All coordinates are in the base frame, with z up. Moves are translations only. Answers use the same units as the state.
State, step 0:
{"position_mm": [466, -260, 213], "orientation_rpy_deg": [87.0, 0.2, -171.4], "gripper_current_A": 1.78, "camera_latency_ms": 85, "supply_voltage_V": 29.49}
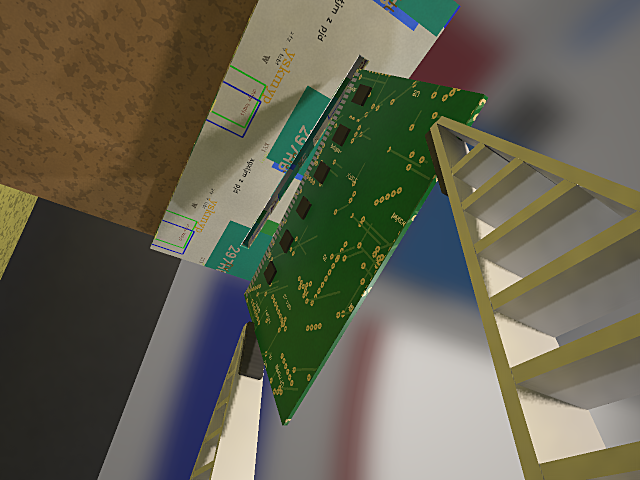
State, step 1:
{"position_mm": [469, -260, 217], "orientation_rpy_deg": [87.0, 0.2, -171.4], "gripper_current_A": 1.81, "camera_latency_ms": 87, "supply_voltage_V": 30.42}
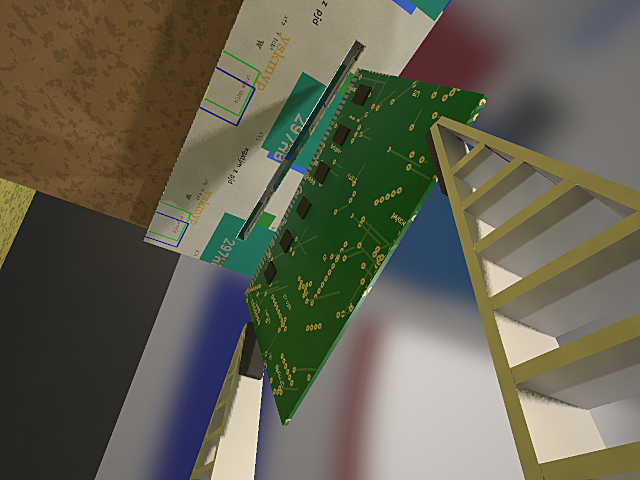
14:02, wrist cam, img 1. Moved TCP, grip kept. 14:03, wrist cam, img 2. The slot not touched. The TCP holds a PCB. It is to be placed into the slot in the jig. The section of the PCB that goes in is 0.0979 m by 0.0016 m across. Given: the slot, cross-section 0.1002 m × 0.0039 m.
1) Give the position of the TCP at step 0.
[466, -260, 213]
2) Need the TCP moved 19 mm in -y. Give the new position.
[469, -279, 217]
